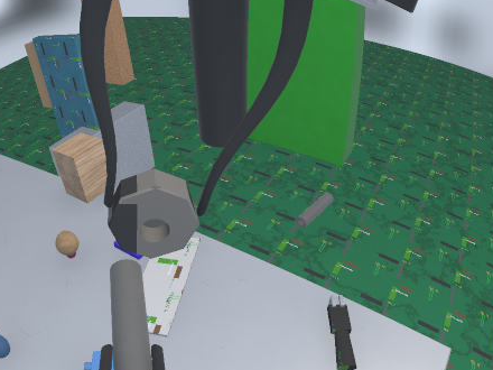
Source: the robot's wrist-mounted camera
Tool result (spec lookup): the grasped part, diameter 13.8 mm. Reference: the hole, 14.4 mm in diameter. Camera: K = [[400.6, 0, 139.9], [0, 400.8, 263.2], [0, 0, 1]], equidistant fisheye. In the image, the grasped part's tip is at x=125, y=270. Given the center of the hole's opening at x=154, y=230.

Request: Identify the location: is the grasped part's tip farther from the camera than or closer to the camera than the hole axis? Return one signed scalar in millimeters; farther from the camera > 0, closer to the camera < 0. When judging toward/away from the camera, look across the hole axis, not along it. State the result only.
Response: -1.0
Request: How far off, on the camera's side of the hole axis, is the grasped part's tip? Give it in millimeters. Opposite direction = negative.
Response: +1.0
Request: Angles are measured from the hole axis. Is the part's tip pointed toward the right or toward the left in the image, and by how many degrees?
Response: Toward the left, 2°
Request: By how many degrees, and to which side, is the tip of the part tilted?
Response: 2° to the left
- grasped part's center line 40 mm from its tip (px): x=131, y=350
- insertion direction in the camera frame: [-0.04, -0.69, 0.72]
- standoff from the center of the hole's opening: 26.8 mm
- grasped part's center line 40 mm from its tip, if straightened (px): x=127, y=348
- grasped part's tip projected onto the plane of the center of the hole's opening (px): x=125, y=230
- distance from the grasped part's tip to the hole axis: 14.2 mm
